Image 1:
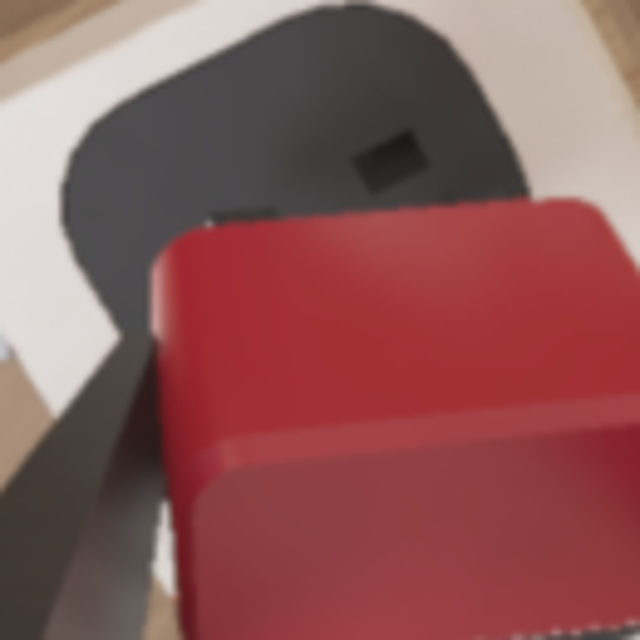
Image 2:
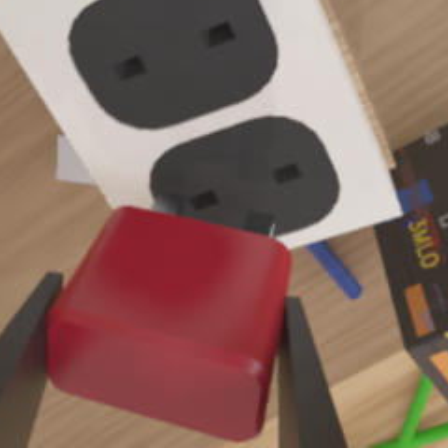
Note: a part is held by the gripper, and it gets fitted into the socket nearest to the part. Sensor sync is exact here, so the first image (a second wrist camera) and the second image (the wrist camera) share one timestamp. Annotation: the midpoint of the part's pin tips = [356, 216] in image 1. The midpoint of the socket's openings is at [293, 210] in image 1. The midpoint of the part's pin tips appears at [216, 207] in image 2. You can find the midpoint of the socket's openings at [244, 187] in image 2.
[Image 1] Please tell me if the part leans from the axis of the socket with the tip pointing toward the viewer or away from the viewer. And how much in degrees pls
Toward, 2 deg
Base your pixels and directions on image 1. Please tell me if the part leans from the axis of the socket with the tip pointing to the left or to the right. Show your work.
Tip at [356, 216]
30 mm back along its center line: [416, 394]
If it were straight, that would be at [338, 373]
The difference has a component of 81.3 px to the right
At about 12.64 px/mm, that's 81.3 / 12.64 = 6.4 mm
Its tail end leans asin(6.4 / 30) = 12° that way, so its tip points to the left
Final answer: Left
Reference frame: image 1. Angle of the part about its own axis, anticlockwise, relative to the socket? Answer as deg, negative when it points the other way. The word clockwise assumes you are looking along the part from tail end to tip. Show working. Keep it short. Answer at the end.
Across its tip, its midline runs from [209, 229] to [499, 204]
Matched to the socket, that would run from [228, 289] to [484, 143]
So it's rolled about 28° clockwise
Final answer: -28
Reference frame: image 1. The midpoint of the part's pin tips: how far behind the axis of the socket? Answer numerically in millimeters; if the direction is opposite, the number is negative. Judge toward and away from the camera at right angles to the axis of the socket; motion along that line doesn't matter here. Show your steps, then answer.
Image 1: tip at [356, 216], socket at [293, 210]
Image 2: tip at [216, 207], socket at [244, 187]
Let g be the gap along the axis, d the offset away from image 1's camera, and s the offset to the right in image 1
s ≈ 6.2 mm
In image 1 it looks -0.6 mm out along the axis: 0.41 g + 0.91 d - 0.04 s = -0.6
In image 2 it looks 4.7 mm out along the axis: 0.64 g - 0.74 d - 0.19 s = 4.7
Solving: g = 5.7 mm, d = -3.0 mm
Final answer: -3.0
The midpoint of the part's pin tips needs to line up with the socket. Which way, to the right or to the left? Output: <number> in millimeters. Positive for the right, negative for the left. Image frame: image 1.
-6.2
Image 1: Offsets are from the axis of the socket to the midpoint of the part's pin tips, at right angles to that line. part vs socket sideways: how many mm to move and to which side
6.2 mm, left
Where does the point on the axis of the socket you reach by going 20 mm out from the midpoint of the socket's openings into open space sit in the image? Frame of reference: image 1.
[274, 302]
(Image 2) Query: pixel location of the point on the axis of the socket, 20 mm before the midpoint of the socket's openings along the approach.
[244, 249]
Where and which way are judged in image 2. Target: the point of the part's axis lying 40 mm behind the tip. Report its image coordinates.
[164, 342]
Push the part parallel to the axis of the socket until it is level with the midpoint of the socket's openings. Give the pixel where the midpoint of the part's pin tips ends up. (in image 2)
[217, 191]
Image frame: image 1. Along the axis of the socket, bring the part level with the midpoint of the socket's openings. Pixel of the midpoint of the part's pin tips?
[359, 192]
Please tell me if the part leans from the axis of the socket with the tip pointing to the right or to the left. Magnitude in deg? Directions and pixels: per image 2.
Right, 12 deg
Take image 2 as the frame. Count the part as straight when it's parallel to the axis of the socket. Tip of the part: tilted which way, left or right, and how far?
12° to the right
